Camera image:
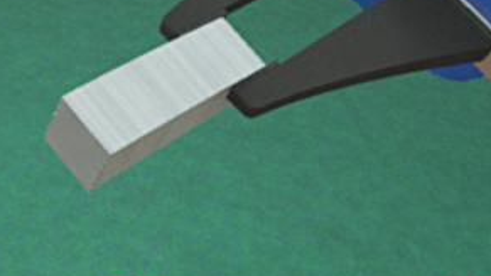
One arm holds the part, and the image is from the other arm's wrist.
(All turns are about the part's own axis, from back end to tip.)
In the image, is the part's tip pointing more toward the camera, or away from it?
toward
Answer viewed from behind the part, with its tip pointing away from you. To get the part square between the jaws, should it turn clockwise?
yes
